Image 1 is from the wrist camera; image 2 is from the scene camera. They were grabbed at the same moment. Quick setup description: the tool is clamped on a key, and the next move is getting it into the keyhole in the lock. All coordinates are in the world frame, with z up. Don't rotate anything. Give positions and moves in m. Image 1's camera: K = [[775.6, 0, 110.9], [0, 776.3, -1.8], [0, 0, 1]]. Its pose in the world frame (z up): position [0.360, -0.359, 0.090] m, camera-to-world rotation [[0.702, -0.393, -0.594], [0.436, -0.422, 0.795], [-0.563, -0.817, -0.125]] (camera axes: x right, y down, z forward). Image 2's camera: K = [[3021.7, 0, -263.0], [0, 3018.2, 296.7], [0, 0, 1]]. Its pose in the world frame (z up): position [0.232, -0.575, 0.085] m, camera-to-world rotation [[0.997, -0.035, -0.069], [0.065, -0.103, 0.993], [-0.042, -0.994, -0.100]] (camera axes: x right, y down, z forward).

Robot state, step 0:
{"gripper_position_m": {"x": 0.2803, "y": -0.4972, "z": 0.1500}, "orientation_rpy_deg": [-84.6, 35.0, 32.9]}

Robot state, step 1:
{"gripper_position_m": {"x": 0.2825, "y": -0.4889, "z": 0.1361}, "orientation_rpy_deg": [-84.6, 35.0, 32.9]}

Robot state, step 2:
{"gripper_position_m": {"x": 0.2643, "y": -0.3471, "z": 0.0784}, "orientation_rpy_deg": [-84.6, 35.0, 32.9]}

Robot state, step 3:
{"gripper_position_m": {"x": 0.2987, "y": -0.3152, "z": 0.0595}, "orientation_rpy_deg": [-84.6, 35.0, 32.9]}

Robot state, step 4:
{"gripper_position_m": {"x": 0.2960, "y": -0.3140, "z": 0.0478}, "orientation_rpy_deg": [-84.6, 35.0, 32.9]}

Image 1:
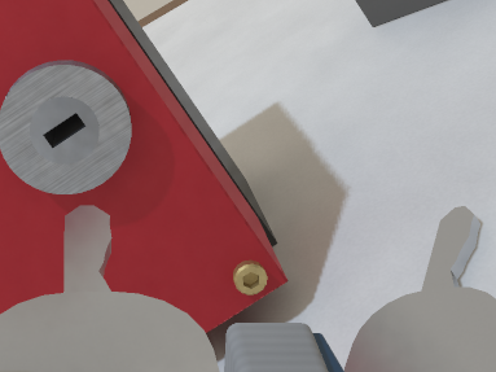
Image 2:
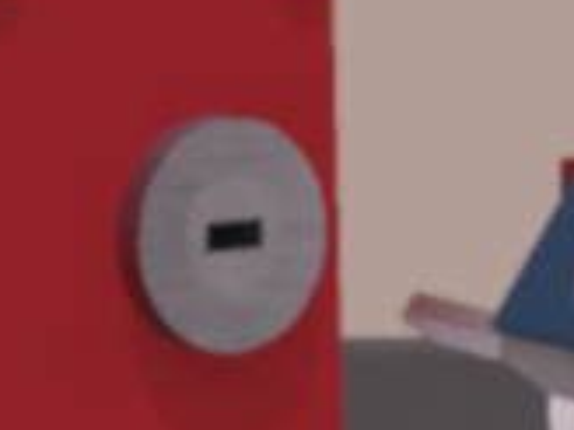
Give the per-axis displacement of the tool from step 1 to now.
{"x": 0.0135, "y": 0.1749, "z": -0.0883}
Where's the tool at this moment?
{"x": 0.2960, "y": -0.3140, "z": 0.0478}
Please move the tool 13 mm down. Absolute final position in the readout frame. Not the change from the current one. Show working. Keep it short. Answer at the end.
Now at {"x": 0.2960, "y": -0.3140, "z": 0.0478}
Move by {"x": 0.0000, "y": 0.0000, "z": -0.0130}
x: 0.2960 + 0.0000 = 0.2960
y: -0.3140 + 0.0000 = -0.3140
z: 0.0478 - 0.0130 = 0.0348
=> {"x": 0.2960, "y": -0.3140, "z": 0.0348}
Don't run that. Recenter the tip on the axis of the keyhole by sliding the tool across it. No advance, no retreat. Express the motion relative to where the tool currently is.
{"x": -0.0009, "y": -0.0006, "z": 0.0063}
